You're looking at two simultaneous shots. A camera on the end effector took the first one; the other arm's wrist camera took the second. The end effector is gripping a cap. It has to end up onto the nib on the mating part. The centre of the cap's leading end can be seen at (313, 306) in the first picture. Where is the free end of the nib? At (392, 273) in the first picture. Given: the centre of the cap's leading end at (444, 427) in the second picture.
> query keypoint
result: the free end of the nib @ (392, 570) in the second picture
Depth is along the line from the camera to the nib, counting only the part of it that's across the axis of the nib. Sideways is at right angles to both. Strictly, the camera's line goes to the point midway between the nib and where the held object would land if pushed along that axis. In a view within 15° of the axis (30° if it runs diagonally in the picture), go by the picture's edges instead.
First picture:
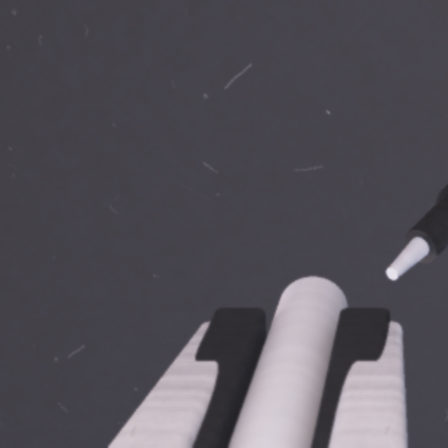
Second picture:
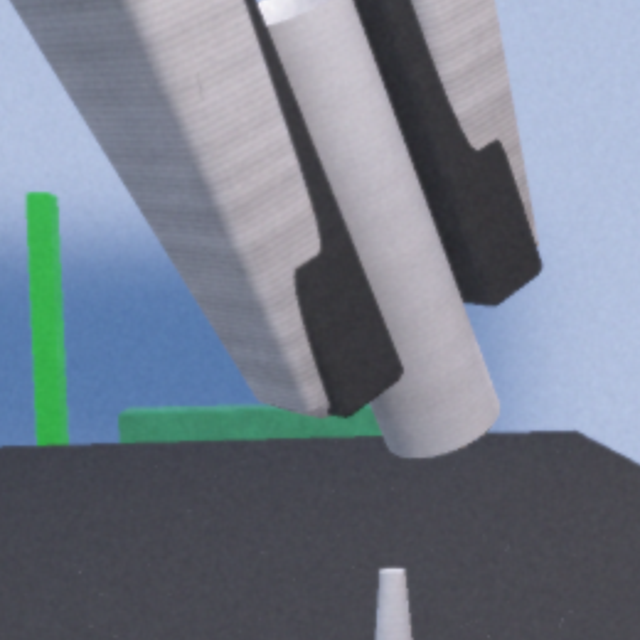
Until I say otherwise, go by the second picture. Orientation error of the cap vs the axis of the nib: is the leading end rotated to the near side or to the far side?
far side

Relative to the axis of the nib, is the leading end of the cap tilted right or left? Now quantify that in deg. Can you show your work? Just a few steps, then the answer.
Leading end at (444, 427)
30 mm back along its center line: (311, 85)
If it were straight, that would be at (438, 61)
The difference has a component of 124.2 px left
At about 13.11 px/mm, that's 124.2 / 13.11 = 9.5 mm
Its rear end leans asin(9.5 / 30) = 18° that way, so its leading end points right
Final answer: 18 degrees right

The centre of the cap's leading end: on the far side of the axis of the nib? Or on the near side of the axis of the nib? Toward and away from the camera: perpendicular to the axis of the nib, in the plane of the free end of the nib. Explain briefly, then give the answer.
The second picture: leading end at (444, 427), nib at (392, 570)
The first picture: leading end at (313, 306), nib at (392, 273)
Let g be the gap along the axis, d the offset away from the second picture's camera, and s the offset to the right in the second picture
s ≈ 4.4 mm
In the second picture it looks 11.7 mm out along the axis: 0.99 g + 0.17 d = 11.7
In the first picture it looks 11.3 mm out along the axis: 0.73 g + 0.68 d = 11.3
Solving: g = 11.0 mm, d = 4.8 mm
Final answer: far side
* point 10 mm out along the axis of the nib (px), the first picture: (354, 310)
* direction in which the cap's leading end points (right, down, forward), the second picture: [0.26, 0.83, 0.49]
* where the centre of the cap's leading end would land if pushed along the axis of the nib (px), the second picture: (446, 559)
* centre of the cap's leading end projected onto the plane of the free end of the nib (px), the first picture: (358, 266)
